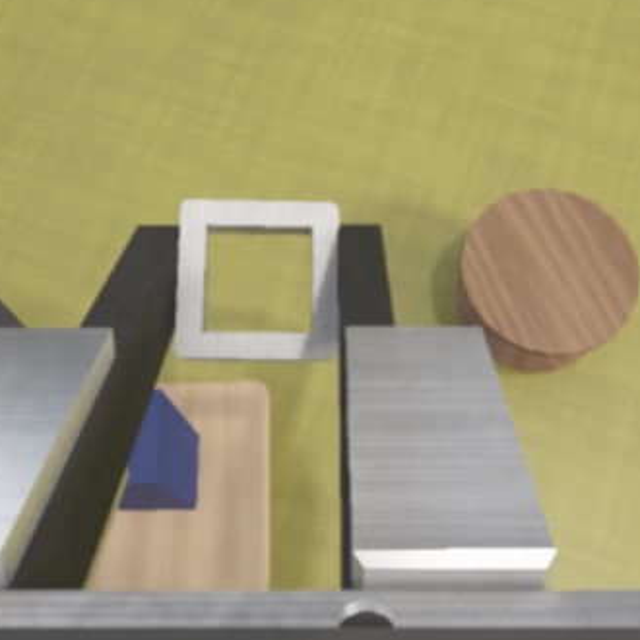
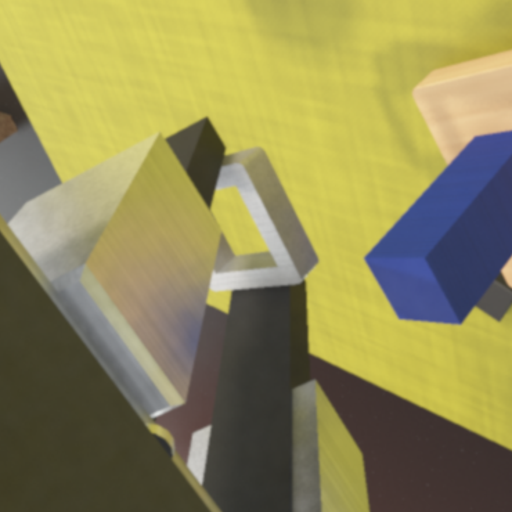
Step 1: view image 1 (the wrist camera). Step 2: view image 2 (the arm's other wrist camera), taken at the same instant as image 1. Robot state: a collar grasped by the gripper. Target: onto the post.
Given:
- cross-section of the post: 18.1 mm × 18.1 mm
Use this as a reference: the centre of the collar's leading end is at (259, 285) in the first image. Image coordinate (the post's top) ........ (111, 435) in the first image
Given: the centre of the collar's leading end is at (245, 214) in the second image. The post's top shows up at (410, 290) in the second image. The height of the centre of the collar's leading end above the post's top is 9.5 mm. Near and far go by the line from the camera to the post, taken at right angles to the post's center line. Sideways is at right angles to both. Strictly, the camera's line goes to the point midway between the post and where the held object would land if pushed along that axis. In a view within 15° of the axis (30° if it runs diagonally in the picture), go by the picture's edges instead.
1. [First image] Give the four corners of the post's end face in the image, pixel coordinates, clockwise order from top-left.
(69, 390), (160, 388), (155, 482), (60, 485)
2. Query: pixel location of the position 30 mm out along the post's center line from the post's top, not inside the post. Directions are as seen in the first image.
(66, 402)
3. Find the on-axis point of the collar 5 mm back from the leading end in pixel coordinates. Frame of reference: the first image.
(258, 280)
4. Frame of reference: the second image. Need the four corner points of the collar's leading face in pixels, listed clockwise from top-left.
(174, 168), (262, 144), (321, 262), (230, 273)
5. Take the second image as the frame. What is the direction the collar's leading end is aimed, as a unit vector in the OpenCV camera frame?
[0.54, -0.50, 0.68]
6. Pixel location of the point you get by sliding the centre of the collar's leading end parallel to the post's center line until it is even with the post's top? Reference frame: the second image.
(271, 190)
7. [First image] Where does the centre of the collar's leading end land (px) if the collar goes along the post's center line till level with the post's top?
(263, 300)
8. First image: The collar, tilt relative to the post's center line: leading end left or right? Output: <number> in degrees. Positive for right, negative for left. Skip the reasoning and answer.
-5
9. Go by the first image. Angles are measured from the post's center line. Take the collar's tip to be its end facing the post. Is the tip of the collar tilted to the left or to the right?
The tip is tilted to the left.
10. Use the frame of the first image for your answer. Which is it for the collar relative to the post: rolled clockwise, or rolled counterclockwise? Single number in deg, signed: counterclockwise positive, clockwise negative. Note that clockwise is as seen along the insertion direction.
-1
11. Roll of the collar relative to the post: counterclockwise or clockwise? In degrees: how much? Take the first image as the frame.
1° clockwise
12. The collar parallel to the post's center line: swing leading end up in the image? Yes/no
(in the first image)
no
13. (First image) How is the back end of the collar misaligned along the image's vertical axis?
Tilted down
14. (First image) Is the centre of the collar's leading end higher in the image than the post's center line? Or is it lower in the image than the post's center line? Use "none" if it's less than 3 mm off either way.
higher
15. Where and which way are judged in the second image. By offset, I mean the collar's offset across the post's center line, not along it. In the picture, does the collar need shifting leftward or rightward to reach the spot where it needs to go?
It needs shifting rightward.
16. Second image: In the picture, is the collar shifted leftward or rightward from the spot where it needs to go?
It's shifted leftward.
